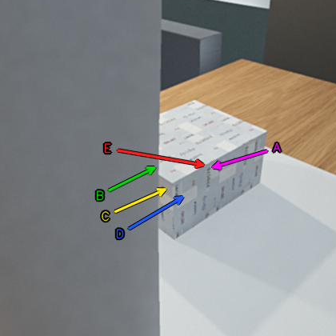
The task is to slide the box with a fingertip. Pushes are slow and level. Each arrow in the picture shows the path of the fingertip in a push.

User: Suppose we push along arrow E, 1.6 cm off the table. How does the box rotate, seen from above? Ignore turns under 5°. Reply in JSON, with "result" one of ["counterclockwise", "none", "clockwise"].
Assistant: {"result": "clockwise"}
